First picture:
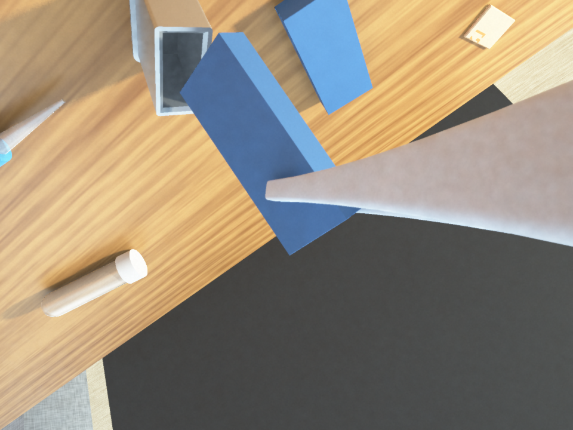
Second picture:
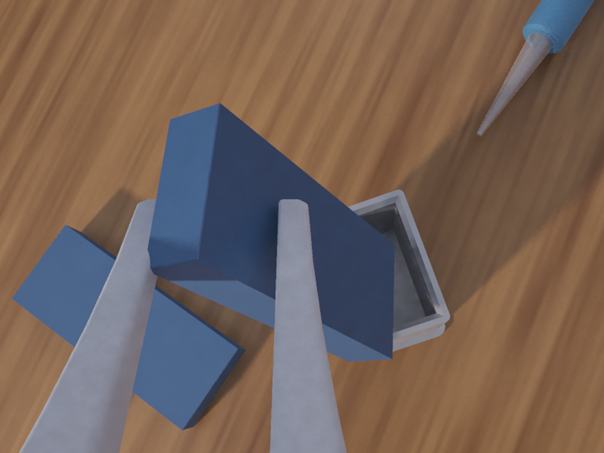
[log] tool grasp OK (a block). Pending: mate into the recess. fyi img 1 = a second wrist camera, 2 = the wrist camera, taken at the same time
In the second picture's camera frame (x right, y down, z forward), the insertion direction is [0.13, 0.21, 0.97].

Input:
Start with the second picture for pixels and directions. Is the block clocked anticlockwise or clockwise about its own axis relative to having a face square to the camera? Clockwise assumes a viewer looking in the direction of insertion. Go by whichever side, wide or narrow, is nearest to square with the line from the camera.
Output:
anticlockwise
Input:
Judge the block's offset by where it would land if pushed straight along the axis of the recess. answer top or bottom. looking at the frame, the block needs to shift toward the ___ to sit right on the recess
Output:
top
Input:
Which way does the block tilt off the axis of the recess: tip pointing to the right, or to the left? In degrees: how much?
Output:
right, 25°
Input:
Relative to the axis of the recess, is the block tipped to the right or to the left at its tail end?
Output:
left
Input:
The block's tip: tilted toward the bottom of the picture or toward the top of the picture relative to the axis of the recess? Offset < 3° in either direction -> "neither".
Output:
down
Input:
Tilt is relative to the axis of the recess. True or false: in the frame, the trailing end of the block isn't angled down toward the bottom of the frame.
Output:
True
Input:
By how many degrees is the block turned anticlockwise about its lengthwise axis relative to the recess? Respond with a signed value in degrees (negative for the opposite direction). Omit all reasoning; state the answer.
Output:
-18
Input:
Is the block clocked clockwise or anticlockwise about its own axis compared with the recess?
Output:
clockwise
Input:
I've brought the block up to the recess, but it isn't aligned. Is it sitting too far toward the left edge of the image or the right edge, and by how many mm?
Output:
The left edge, 4.9 mm
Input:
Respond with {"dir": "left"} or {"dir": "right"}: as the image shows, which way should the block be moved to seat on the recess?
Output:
{"dir": "right"}
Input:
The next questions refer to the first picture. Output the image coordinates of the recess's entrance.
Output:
(182, 74)
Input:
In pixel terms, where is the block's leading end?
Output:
(209, 63)
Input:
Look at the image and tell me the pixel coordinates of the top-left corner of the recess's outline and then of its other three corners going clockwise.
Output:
(163, 35), (204, 35), (198, 107), (163, 110)
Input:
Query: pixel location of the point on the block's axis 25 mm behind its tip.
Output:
(249, 121)
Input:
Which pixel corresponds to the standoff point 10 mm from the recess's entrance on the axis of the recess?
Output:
(189, 92)
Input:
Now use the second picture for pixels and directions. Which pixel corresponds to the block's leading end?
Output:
(372, 302)
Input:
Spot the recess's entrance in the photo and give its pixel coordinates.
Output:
(390, 264)
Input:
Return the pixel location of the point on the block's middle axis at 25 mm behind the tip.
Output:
(321, 270)
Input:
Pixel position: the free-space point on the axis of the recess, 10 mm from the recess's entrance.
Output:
(391, 258)
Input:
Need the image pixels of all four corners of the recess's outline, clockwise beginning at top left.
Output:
(346, 218), (395, 201), (437, 312), (386, 329)
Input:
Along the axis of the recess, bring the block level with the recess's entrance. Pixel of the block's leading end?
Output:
(372, 304)
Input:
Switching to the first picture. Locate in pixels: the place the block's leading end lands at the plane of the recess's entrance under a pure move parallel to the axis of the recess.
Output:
(205, 53)
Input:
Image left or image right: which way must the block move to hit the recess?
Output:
Image left
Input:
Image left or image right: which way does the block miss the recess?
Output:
Image right
